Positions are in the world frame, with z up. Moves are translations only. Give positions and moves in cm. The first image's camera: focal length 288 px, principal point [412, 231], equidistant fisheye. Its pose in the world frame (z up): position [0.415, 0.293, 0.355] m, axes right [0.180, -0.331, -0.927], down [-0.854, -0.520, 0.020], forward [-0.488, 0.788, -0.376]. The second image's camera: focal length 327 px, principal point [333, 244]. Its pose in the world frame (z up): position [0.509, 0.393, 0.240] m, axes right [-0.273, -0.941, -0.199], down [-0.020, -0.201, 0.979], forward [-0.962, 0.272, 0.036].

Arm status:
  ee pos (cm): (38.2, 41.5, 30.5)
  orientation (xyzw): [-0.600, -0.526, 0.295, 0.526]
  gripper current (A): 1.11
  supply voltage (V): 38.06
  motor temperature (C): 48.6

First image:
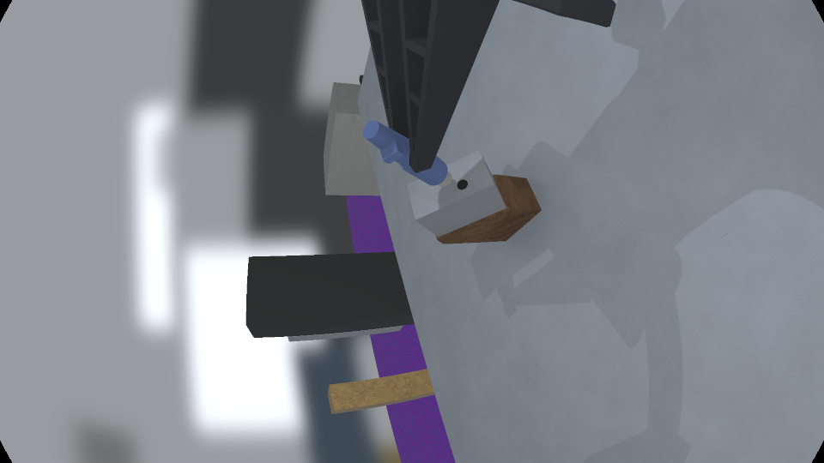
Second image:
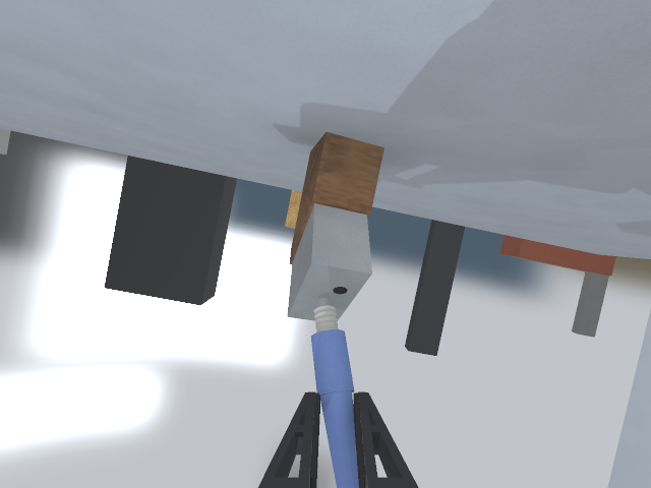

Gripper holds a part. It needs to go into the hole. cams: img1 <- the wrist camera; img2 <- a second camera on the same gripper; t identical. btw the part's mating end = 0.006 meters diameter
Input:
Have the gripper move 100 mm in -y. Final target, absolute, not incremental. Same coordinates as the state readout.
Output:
(38.2, 31.5, 30.5)

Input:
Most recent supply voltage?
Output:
38.06 V
